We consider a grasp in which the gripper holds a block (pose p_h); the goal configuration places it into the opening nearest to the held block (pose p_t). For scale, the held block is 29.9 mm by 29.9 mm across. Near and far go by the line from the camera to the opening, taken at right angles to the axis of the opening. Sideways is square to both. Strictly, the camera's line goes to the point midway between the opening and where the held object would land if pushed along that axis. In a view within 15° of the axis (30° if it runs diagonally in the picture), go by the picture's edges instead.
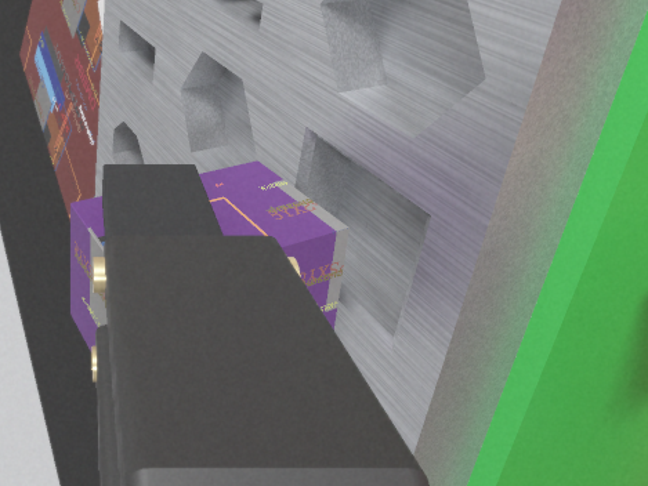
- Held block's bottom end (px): x=293, y=246
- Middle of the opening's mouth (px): x=346, y=232
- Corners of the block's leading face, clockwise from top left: x=258, y=160, x=350, y=227, x=332, y=344, x=248, y=261
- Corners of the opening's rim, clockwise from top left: x=310, y=137, x=420, y=217, x=386, y=339, x=289, y=243
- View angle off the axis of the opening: 51°
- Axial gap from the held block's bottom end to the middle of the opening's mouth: 10.6 mm
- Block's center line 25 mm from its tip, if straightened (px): x=201, y=271
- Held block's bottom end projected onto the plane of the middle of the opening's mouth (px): x=329, y=236
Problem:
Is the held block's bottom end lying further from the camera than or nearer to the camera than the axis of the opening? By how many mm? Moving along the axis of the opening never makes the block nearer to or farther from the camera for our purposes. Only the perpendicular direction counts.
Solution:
Further, 6.4 mm
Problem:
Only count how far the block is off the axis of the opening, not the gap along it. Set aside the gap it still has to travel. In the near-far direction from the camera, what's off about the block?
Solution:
It's too far from the camera.
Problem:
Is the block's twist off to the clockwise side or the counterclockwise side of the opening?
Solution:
counterclockwise
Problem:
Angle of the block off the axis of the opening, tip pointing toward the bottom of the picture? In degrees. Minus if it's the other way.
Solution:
-1
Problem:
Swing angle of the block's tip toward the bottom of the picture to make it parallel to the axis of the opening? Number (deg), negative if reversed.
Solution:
1
